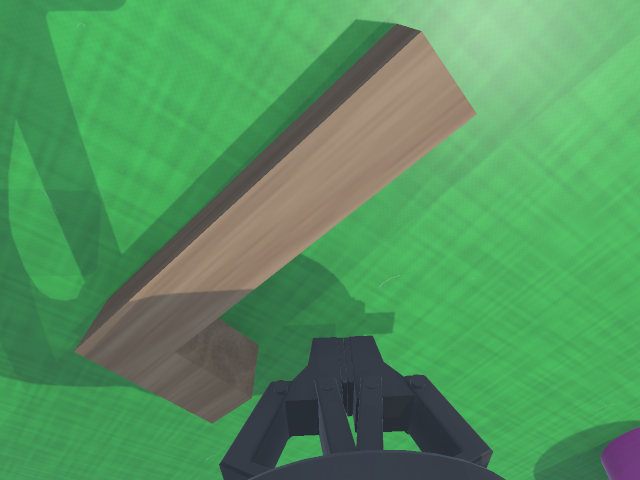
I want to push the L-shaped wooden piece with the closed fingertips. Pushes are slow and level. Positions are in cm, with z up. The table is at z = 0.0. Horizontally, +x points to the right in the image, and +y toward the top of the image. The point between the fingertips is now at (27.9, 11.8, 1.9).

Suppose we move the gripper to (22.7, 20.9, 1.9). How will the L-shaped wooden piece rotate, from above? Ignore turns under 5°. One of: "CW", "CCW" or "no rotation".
CCW

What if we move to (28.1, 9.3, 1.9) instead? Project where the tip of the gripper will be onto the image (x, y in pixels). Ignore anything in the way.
(347, 394)
